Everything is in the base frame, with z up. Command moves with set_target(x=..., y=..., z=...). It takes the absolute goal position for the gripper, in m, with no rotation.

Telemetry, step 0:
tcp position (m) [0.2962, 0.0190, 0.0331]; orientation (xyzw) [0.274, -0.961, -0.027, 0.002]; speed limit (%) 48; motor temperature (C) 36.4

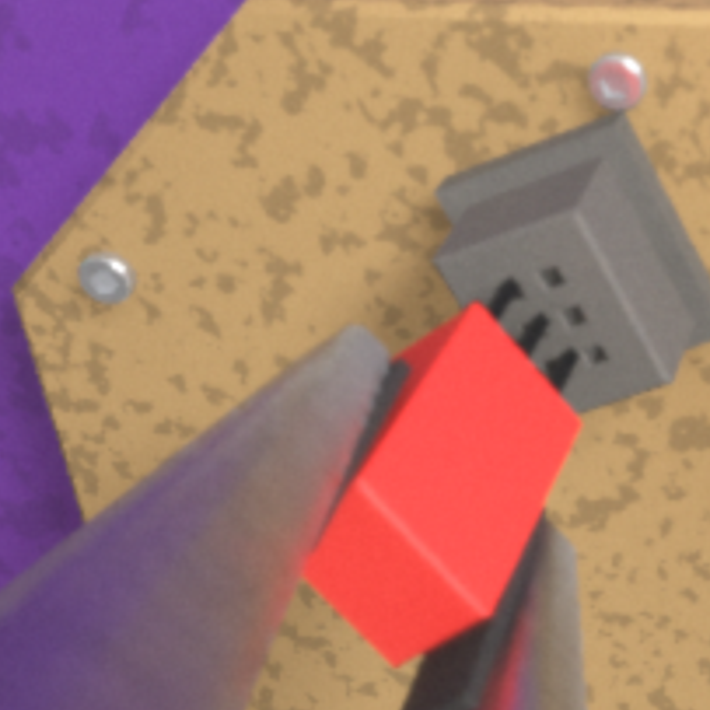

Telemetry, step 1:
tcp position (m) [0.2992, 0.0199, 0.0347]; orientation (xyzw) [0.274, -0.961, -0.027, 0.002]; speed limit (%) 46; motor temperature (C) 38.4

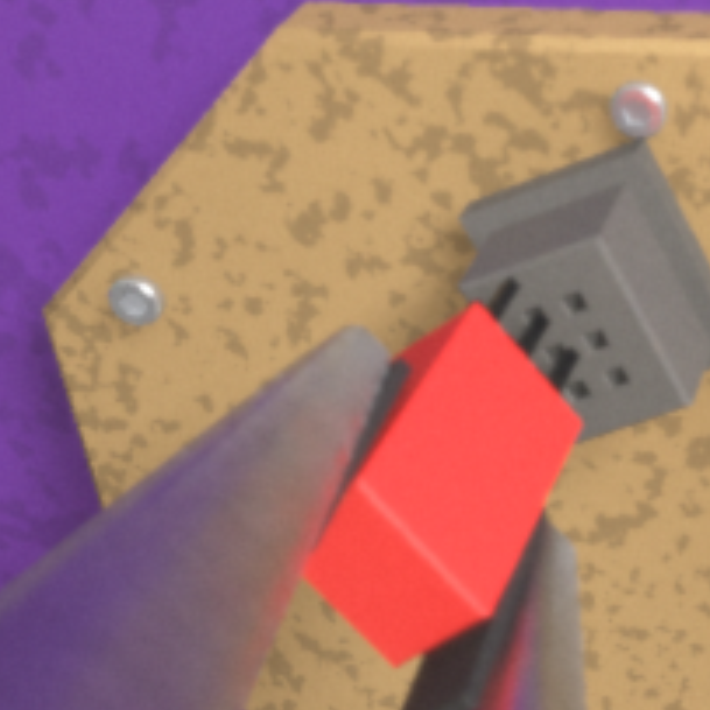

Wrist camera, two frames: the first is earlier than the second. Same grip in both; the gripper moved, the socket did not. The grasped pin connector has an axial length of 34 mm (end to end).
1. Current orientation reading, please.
[0.274, -0.961, -0.027, 0.002]
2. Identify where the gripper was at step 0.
[0.2962, 0.0190, 0.0331]
